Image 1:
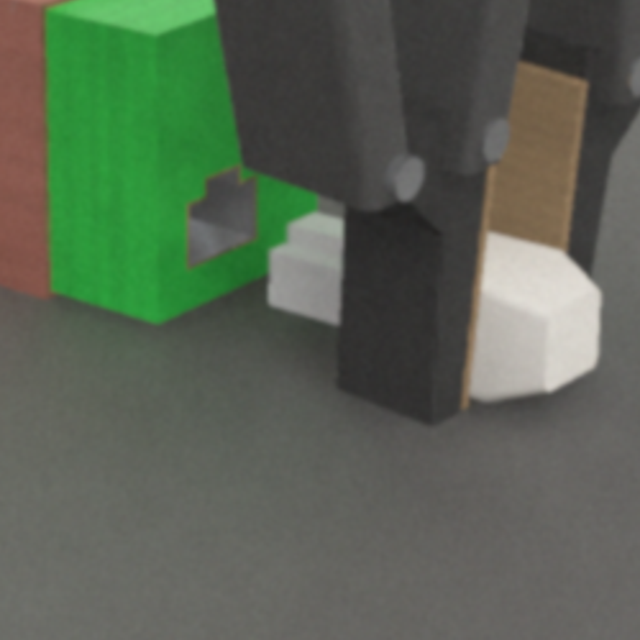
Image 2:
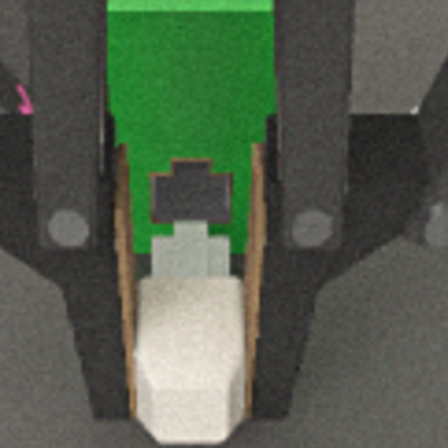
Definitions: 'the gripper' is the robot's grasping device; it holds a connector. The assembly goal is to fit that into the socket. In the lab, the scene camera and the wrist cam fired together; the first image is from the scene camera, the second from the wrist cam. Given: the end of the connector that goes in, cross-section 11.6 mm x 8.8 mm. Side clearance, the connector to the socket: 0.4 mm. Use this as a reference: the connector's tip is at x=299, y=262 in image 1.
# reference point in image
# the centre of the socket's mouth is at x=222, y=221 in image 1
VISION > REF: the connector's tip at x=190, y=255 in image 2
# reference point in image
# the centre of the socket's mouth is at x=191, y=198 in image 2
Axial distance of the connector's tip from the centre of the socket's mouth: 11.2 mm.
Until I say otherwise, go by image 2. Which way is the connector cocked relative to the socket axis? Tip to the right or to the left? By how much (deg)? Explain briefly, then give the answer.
Tip at x=190, y=255
30 mm back along its center line: x=190, y=386
If it were straight, that would be at x=190, y=386
The difference has a component of 0.0 px to the left
At about 7.14 px/mm, that's 0.0 / 7.14 = 0.0 mm
Its back end leans asin(0.0 / 30) = 0° that way
=> 0 degrees
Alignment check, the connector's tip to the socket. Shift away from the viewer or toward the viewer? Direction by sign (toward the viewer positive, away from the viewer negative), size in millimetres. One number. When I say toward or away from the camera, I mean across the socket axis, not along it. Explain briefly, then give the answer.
Image 2: tip at x=190, y=255, socket at x=191, y=198
Image 1: tip at x=299, y=262, socket at x=222, y=221
Let g be the gap along the axis, d the offset away from image 2's camera, and s the offset to the right in image 2
s ≈ -0.1 mm
In image 2 it looks 7.7 mm out along the axis: 0.51 g + 0.86 d = 7.7
In image 1 it looks 9.7 mm out along the axis: 0.82 g + 0.25 d + 0.52 s = 9.7
Solving: g = 11.2 mm, d = 2.3 mm
=> 2.3
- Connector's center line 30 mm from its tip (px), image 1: x=525, y=326
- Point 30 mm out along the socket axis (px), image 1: x=438, y=281
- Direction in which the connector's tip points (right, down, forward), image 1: [-0.70, -0.21, 0.68]
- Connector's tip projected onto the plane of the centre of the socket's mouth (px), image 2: x=190, y=213
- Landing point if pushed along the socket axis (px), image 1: x=221, y=241
